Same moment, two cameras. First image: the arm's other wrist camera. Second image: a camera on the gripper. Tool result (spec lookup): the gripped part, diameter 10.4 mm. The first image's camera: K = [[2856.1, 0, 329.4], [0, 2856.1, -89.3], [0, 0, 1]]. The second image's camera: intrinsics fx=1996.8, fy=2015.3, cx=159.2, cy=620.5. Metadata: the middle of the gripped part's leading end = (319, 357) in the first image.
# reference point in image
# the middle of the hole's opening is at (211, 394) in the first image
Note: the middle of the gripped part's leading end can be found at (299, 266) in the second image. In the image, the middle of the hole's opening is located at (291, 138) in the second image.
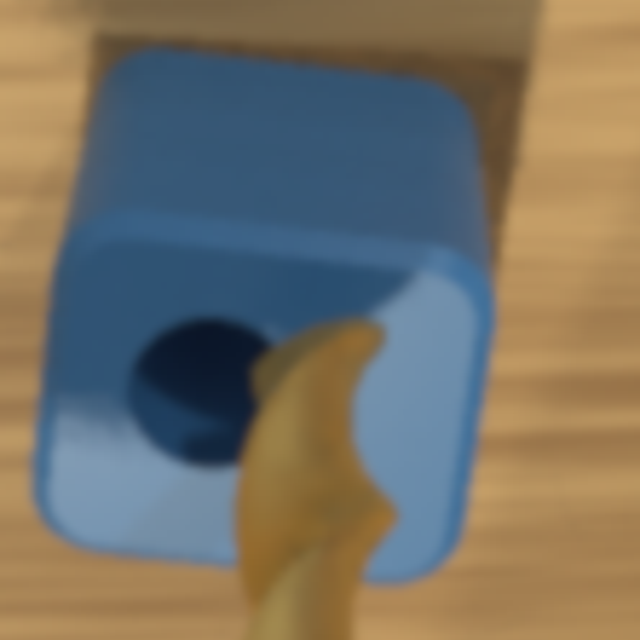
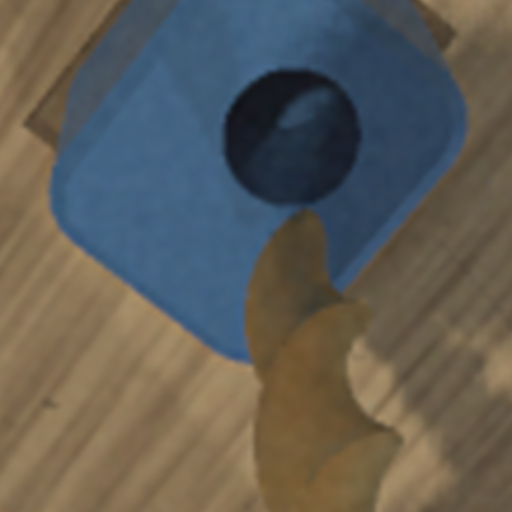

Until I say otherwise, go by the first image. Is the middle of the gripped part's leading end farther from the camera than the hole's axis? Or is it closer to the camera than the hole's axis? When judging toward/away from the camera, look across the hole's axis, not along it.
closer
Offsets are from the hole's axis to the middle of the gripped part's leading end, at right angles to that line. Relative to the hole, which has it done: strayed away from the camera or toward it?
toward
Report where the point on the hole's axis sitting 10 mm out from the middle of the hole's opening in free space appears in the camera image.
(204, 459)
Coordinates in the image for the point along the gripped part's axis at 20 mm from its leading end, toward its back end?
(317, 496)
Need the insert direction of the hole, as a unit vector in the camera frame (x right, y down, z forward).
[0.01, -0.29, 0.96]
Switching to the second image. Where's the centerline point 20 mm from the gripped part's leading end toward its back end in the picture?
(312, 345)
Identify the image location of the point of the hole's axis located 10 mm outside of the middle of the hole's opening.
(297, 169)
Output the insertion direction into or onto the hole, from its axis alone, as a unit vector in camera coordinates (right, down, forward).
[0.01, -0.46, 0.89]
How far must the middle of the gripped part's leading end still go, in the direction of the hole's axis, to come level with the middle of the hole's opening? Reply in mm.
5.6 mm
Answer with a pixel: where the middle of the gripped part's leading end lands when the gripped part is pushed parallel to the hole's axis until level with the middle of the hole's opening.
(296, 247)
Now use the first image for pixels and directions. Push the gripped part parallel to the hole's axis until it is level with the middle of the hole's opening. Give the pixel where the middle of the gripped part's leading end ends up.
(320, 322)
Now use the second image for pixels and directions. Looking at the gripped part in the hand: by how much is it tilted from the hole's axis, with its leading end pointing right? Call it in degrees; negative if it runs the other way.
0
